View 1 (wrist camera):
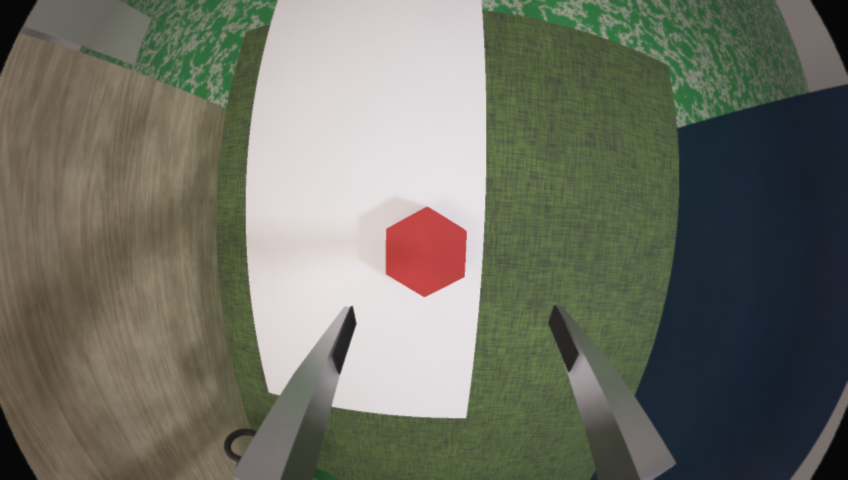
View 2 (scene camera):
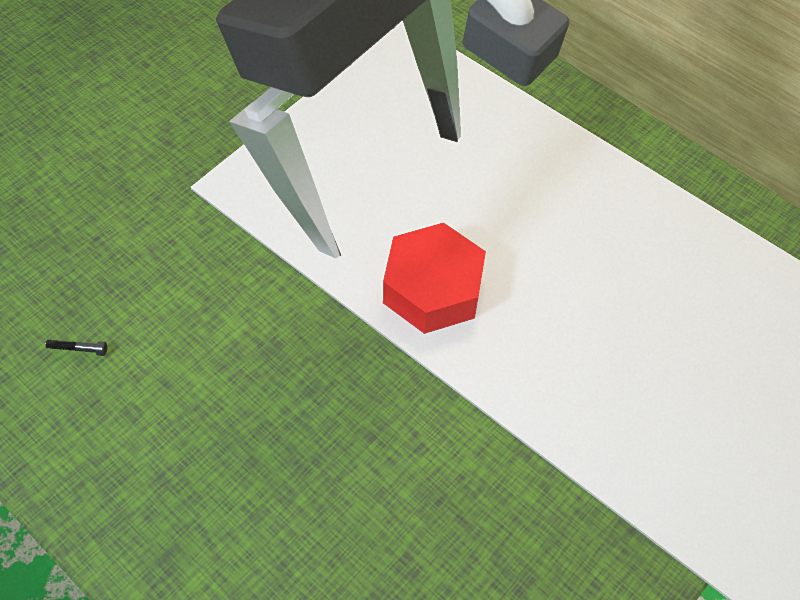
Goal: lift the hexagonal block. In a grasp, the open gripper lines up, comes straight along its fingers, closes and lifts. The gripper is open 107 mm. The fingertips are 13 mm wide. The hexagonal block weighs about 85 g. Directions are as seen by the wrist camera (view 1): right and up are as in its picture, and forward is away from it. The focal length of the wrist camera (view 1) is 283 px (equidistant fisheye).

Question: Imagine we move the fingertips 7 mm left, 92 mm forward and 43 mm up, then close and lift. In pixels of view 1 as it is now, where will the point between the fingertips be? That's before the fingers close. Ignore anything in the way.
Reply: [434, 236]

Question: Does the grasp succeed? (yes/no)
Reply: yes
